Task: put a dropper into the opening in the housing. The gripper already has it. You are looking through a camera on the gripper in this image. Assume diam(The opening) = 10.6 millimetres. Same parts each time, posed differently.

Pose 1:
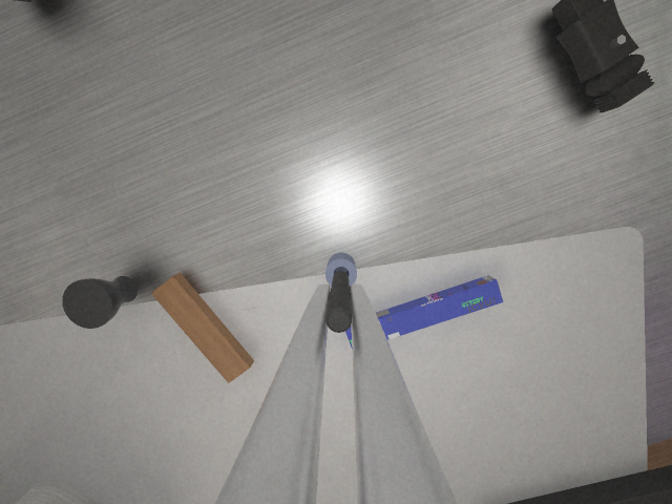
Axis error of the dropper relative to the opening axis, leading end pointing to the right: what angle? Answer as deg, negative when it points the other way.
0
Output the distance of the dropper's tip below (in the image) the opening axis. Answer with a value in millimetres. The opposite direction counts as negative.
-3.8
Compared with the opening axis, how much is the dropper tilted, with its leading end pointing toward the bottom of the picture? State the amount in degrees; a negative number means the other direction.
2
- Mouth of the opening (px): (341, 274)

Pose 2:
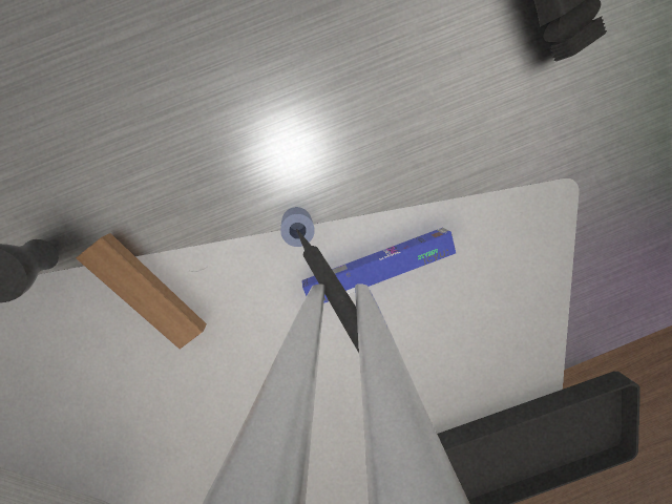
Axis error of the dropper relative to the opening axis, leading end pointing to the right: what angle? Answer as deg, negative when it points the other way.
-16
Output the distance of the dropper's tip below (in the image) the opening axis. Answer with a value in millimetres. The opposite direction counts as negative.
-2.6
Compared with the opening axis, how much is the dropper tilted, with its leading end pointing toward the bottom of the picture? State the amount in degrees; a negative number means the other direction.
-19
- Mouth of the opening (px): (297, 230)

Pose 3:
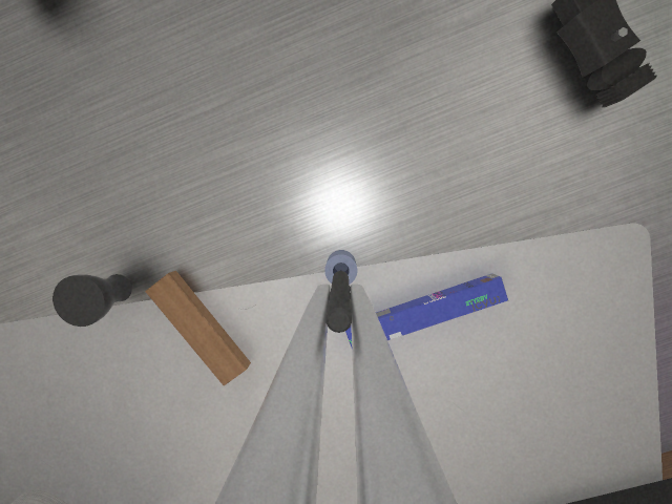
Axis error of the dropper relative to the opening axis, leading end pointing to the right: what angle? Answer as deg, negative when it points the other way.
0
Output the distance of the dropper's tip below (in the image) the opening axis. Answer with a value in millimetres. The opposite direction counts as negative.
0.0
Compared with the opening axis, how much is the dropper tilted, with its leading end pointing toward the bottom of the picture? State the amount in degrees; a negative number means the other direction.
0
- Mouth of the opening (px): (341, 270)

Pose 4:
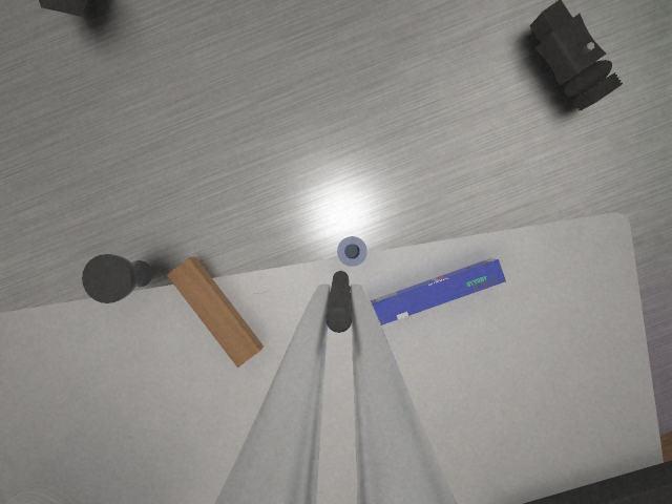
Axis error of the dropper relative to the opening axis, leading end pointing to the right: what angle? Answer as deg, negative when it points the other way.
1
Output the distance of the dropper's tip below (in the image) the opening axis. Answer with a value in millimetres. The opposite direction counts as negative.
12.0
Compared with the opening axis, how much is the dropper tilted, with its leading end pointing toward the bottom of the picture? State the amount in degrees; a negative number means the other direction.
-5
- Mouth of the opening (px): (352, 251)

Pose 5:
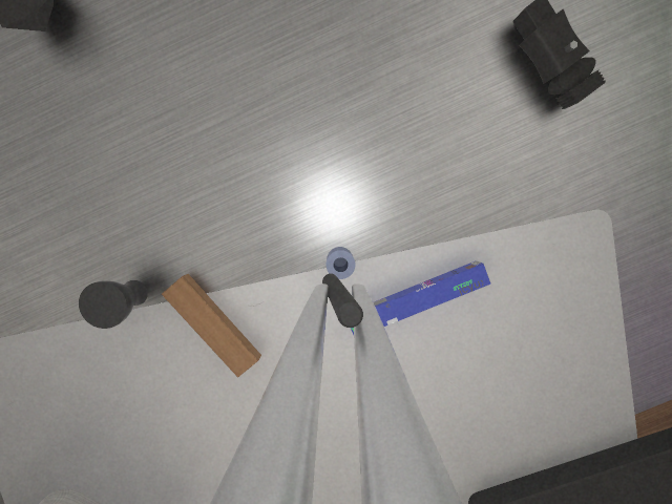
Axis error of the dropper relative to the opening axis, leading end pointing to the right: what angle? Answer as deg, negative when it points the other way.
-6
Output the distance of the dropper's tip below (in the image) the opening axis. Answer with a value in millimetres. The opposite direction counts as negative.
2.8
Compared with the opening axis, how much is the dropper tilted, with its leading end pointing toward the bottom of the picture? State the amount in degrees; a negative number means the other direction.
2
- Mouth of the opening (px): (340, 264)

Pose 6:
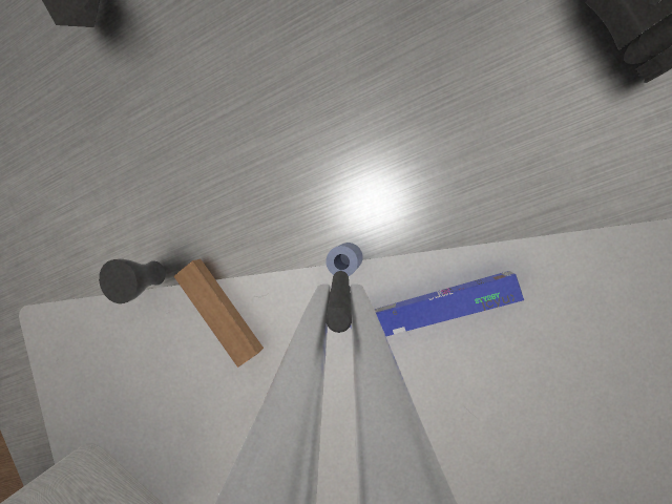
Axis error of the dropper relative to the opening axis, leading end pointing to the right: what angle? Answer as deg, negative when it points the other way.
-11
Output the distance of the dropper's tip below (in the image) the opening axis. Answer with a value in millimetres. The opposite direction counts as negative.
5.2
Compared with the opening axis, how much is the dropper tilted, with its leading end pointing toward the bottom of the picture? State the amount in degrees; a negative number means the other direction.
-1
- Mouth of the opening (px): (341, 261)

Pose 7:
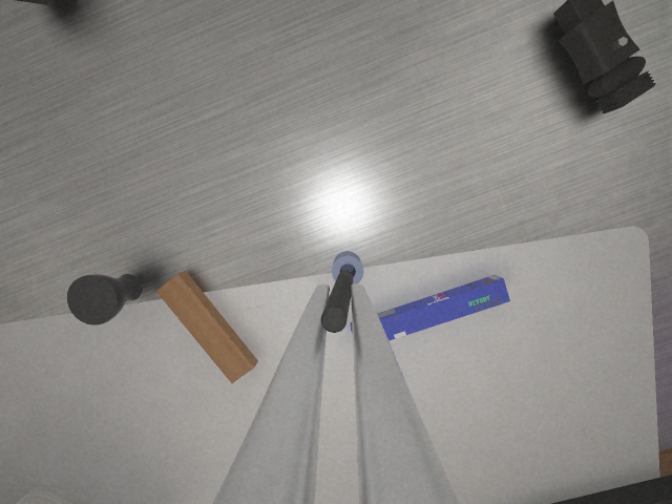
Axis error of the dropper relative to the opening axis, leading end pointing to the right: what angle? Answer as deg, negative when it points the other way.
4
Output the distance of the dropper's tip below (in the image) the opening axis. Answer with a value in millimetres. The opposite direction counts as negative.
-1.7
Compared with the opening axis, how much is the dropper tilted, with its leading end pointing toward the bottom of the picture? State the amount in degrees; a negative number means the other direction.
0
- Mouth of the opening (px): (347, 271)

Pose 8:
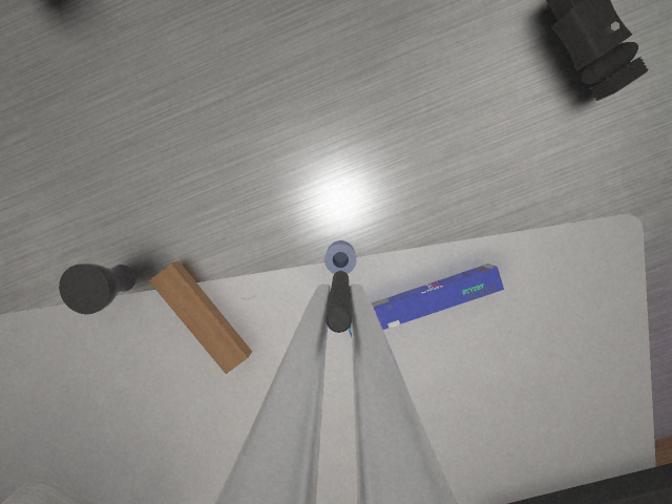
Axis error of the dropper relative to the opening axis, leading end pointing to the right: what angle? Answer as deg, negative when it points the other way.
0
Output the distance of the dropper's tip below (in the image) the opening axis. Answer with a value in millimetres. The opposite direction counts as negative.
6.2
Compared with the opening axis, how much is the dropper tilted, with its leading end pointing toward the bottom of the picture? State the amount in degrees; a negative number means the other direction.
0
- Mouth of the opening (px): (340, 259)
